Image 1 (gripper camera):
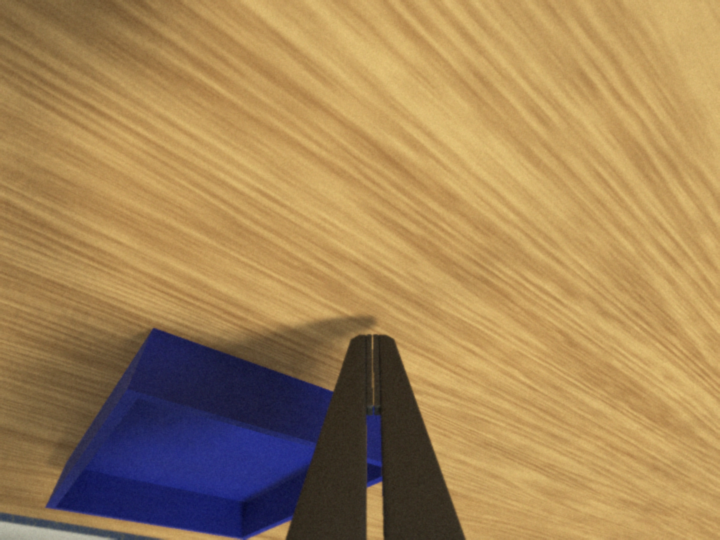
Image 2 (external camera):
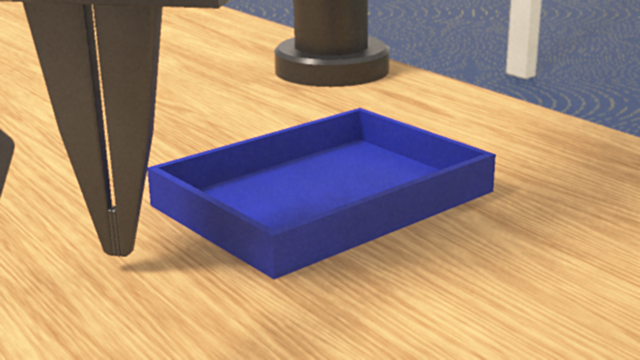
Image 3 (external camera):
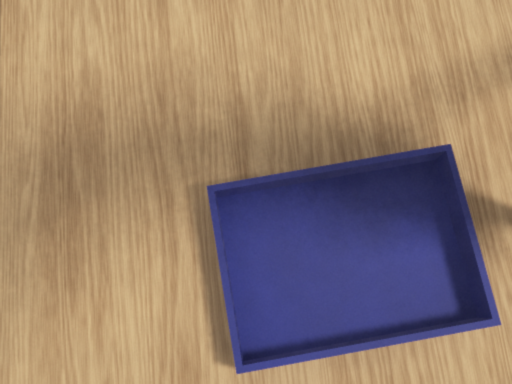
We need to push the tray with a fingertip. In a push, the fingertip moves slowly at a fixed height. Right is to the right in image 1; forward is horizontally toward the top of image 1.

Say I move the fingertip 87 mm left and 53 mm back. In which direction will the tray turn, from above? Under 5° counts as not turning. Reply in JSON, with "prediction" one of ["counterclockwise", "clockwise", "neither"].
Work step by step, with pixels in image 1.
The push goes from [372, 338] to [145, 415].
In image 1, it goes mostly left.
The center of mass is at [215, 455]. Projected to the push's height, it's at [214, 459].
The push's line passes above the center of mass.
Pushing left, above the center of mass, turns it counterclockwise.
Answer: {"prediction": "counterclockwise"}
